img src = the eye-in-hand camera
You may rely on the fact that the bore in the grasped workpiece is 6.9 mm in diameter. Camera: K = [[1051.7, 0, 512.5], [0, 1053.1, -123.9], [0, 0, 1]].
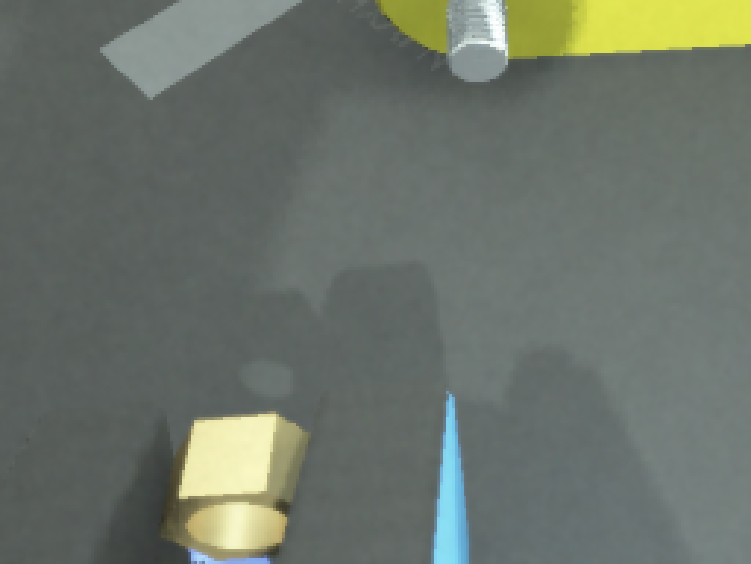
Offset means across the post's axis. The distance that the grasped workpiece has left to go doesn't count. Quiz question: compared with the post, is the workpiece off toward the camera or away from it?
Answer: Away from it
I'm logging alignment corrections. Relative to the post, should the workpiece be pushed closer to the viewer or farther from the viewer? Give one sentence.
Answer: It should be pushed closer to the viewer.
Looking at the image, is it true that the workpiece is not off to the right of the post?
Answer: Yes
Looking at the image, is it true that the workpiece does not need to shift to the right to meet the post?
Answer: No
